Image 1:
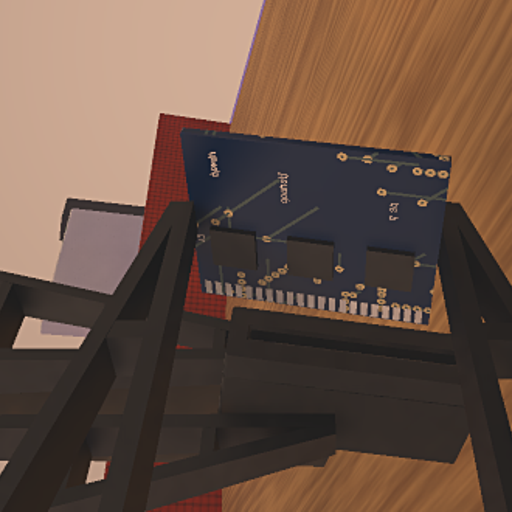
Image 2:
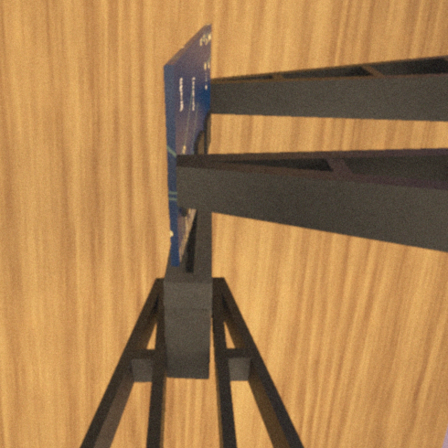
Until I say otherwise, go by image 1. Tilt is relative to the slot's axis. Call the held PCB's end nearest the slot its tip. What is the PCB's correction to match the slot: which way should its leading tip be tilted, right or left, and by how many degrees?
Left, 8.2 degrees
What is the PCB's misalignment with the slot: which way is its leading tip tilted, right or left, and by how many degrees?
Right, 8.2 degrees
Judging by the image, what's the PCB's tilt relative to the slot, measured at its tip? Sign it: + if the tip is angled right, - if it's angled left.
8.2°
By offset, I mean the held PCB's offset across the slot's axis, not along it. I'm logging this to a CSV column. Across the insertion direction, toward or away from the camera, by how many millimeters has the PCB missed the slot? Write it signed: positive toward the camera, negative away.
3.1
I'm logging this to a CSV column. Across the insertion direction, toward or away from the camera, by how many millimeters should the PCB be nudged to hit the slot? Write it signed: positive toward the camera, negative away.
-3.1
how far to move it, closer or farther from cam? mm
farther, 3.1 mm
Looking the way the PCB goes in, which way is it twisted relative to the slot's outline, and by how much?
Clockwise, 7.4°
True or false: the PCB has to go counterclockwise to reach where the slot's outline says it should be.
True.
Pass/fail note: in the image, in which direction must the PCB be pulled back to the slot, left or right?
Right
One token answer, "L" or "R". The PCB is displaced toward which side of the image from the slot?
L
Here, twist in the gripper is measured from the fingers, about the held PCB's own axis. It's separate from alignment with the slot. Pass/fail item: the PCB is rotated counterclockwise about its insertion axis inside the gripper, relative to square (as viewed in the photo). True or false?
False
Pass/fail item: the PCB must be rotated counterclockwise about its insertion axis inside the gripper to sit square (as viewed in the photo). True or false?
True
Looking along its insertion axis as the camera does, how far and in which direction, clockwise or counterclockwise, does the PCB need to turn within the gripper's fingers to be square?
It needs to turn 9.2° counterclockwise in the fingers.
